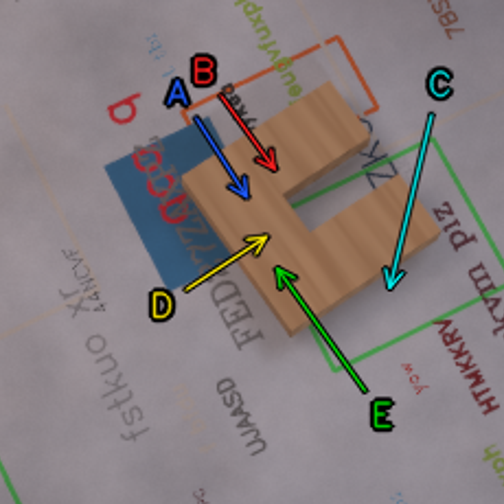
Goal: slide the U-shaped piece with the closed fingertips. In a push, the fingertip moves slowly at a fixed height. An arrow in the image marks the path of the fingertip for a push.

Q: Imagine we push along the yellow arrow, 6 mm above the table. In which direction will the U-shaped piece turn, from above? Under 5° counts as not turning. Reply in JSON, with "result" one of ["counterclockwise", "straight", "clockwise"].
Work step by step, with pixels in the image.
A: The push goes from (186, 289) to (265, 237).
In the image, it goes mostly right.
The center of mass is at (304, 211).
The push's line passes through the center of mass.
Pushing right, through the center of mass, slides it with almost no turn.
Answer: {"result": "straight"}
